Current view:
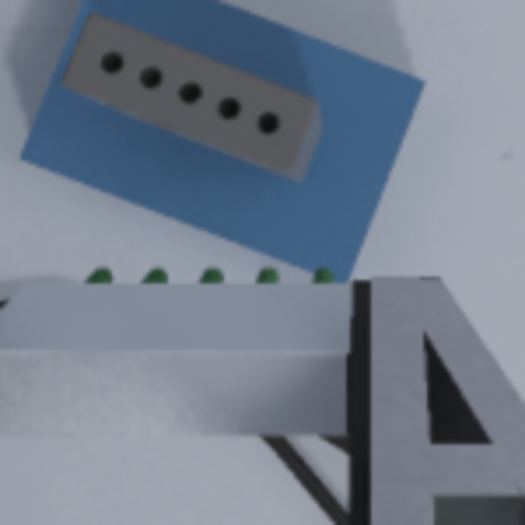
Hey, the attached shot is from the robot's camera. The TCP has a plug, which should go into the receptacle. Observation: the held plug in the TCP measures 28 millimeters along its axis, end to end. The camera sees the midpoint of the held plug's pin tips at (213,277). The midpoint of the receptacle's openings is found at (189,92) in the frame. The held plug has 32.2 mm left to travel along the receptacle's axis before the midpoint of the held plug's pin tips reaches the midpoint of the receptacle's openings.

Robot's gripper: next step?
Tilt the plug's tail end 13° up in the image, pivoting on its leading end. Turn it 21° clockwise, as seen from its tail end. Move the plug 7 mm left and 20 mm up in the image. Then slide it straight in.
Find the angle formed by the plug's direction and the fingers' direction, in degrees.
27
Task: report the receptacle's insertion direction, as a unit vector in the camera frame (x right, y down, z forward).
[-0.03, 0.06, 1.00]
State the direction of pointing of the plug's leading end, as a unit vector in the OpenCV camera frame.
[0.00, -0.17, 0.99]
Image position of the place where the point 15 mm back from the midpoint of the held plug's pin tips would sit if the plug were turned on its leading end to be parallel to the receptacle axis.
(191,288)
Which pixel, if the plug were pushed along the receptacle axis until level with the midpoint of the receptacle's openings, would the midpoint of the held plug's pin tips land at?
(242,261)
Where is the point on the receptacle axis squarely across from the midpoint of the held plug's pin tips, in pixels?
(143,55)
